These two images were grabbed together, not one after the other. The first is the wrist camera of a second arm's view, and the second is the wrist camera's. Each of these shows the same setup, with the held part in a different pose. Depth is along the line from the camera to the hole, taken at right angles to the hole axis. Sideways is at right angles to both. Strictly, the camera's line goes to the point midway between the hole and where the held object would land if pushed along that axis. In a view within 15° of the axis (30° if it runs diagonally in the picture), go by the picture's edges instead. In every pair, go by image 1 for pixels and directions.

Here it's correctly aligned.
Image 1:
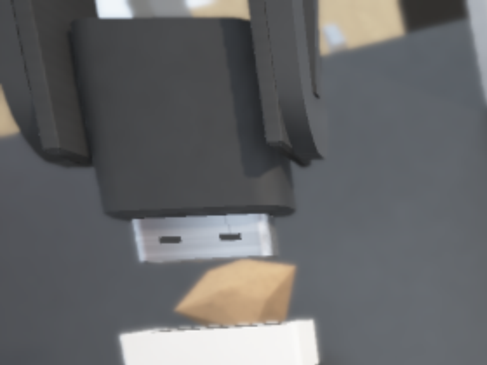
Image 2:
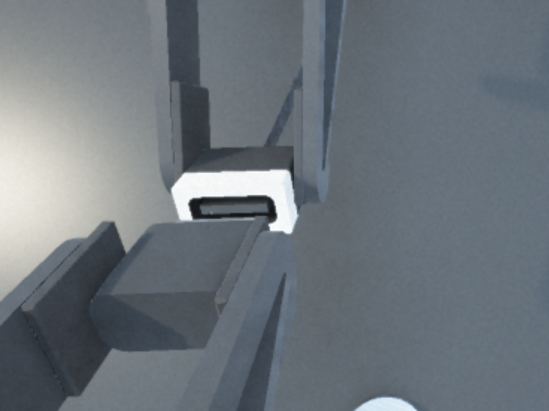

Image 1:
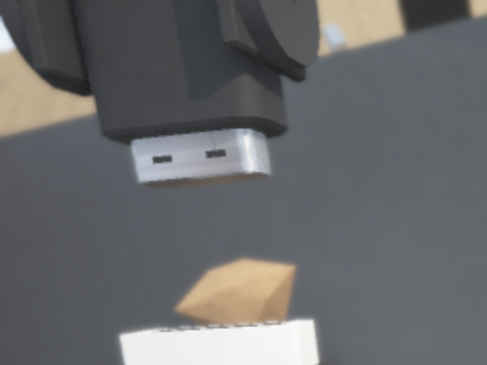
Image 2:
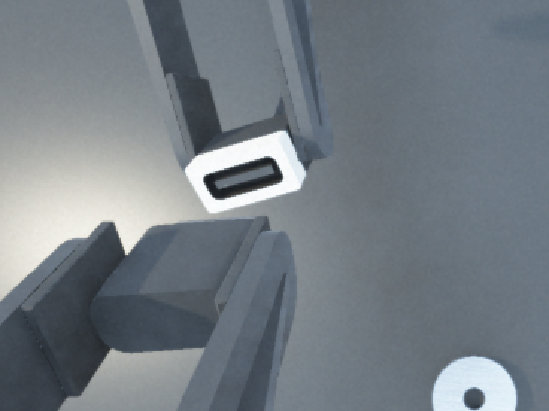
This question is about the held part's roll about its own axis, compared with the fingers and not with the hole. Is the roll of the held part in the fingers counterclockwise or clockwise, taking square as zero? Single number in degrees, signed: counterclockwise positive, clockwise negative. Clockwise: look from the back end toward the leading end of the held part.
2
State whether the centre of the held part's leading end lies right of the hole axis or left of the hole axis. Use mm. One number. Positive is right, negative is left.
1
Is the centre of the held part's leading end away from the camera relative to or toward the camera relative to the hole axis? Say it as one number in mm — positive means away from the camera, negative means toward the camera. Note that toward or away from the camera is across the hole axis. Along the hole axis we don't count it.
2
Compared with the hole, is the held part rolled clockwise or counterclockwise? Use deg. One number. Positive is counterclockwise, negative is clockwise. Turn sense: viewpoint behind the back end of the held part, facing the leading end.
-13

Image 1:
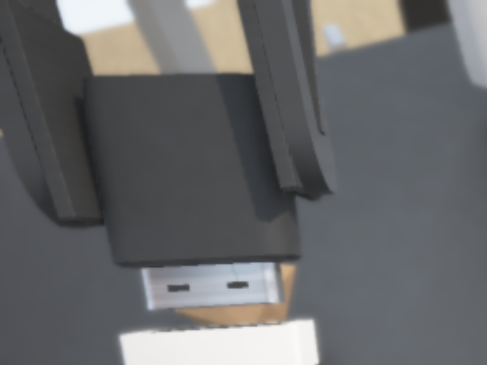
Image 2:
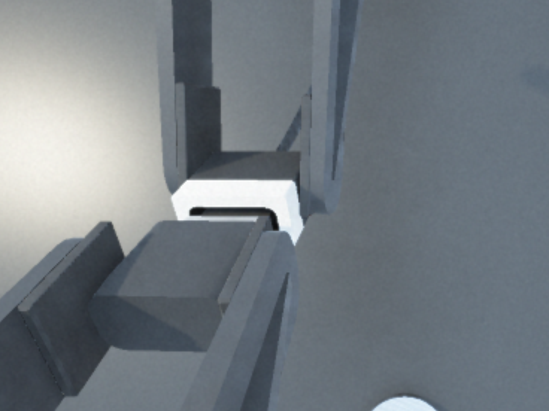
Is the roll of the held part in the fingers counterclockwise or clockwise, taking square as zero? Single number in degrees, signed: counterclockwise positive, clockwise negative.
0
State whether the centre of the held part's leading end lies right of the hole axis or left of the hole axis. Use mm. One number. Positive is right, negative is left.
0
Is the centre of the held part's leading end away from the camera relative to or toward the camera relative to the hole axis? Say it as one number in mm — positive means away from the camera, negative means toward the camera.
0
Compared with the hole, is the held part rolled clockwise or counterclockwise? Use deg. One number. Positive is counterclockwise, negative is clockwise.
0
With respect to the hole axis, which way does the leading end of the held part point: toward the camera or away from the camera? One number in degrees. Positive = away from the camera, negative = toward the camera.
0

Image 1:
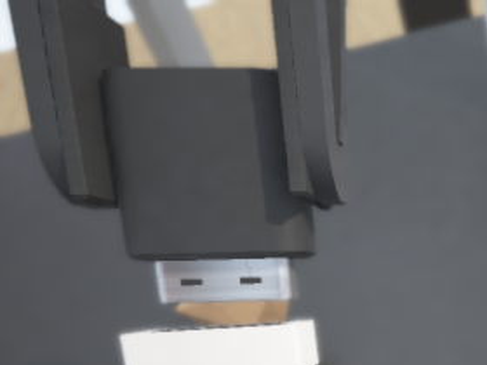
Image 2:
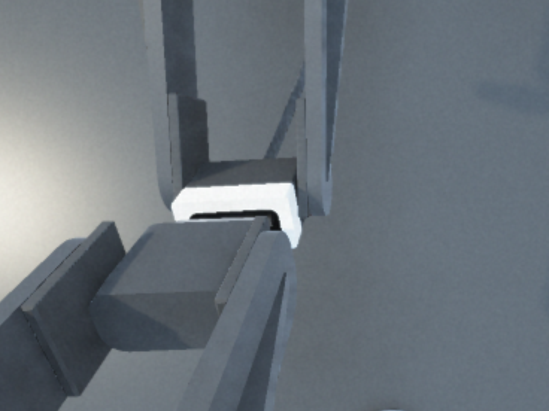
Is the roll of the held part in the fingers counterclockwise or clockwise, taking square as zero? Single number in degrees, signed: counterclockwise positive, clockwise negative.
0
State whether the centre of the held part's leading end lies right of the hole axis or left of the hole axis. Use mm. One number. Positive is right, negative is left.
2
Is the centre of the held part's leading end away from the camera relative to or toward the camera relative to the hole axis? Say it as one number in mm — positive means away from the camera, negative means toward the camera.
-1
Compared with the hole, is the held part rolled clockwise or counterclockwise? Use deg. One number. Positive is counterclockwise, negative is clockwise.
-1
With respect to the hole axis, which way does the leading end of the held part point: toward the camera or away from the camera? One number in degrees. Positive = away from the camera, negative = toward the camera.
0

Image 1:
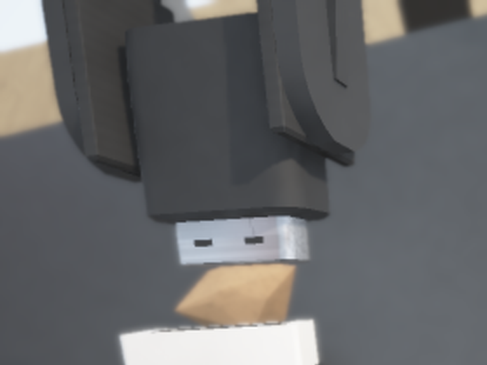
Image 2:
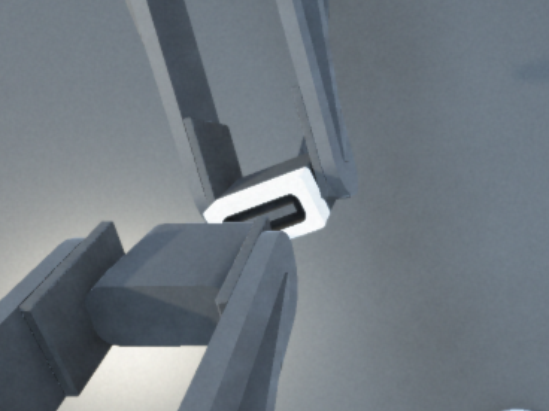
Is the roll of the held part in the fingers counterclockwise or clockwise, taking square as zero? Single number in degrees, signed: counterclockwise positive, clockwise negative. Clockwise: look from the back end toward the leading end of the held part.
0
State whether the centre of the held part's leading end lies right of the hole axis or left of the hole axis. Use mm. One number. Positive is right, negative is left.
4
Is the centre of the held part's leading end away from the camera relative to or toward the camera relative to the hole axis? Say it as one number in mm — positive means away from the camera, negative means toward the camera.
-3
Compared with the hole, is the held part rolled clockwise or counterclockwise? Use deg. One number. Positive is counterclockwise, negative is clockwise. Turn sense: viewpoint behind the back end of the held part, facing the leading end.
-19
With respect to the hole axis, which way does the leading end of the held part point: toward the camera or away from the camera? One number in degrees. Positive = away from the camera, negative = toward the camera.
-1
